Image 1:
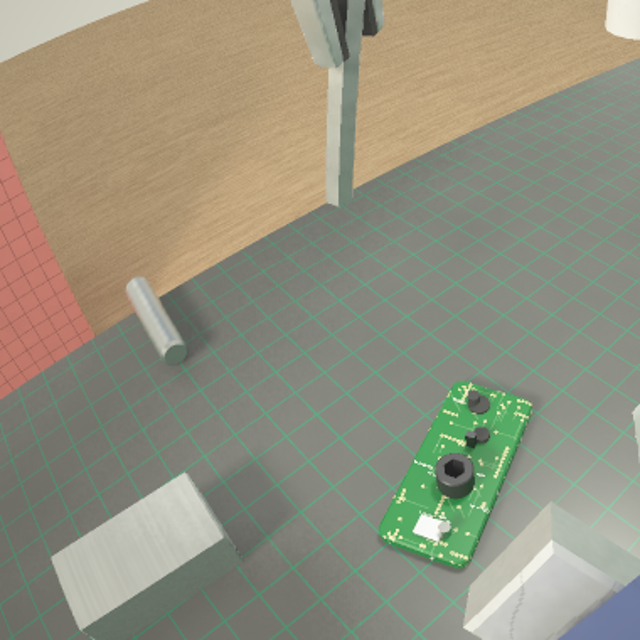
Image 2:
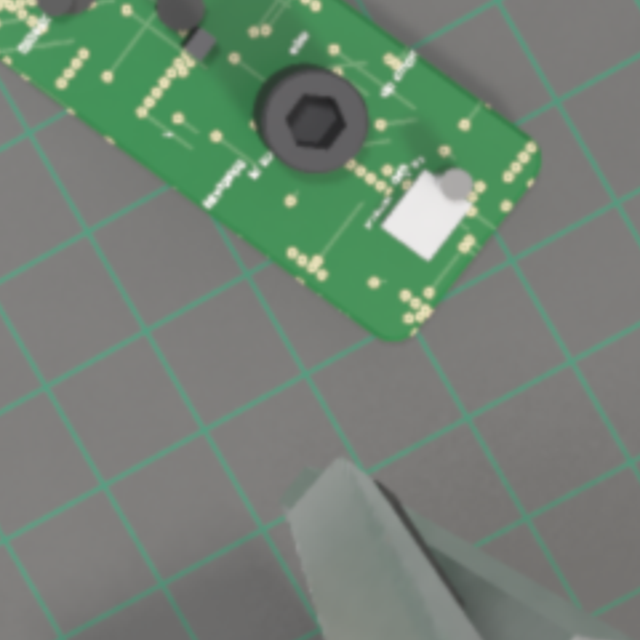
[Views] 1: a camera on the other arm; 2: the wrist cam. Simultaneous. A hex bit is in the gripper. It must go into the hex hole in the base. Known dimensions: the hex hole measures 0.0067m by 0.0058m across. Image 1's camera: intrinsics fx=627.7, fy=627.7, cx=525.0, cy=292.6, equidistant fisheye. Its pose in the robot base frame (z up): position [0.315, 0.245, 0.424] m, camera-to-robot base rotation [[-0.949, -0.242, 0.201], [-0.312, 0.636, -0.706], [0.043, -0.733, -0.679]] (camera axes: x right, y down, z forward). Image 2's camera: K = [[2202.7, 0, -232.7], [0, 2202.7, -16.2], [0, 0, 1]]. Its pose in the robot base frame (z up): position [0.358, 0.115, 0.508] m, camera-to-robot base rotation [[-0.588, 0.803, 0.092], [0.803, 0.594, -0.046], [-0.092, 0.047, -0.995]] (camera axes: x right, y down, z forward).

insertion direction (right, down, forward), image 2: [0.09, -0.05, 0.99]
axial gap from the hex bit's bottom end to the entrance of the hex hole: 87 mm
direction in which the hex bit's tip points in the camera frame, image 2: [0.06, 0.10, 0.99]
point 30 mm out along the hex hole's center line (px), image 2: [365, 156]

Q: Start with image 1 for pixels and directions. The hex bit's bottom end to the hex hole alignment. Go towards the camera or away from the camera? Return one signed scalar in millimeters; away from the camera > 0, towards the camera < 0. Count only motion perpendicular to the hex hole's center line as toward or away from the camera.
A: -11

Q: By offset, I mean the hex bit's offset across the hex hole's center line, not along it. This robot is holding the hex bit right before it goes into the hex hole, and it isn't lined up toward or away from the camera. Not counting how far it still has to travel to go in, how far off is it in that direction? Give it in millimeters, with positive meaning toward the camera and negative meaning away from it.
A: -11 mm

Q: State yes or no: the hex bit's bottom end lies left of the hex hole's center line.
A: yes

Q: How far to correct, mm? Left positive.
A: -18 mm
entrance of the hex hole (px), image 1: [454, 468]
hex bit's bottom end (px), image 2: [321, 507]
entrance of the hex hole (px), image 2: [315, 121]
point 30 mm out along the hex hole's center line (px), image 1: [449, 406]

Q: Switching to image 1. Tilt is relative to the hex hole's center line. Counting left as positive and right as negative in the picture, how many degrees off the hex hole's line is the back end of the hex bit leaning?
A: -8.5°
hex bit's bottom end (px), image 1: [339, 199]
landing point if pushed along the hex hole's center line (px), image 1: [387, 445]
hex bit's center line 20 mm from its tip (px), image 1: [342, 109]
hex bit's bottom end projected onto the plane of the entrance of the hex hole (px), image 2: [194, 279]
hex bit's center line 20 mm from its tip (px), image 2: [386, 552]

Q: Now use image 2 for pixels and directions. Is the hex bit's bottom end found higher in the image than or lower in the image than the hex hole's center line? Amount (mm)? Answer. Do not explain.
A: 17 mm lower

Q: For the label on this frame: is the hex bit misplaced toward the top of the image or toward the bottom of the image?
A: Bottom
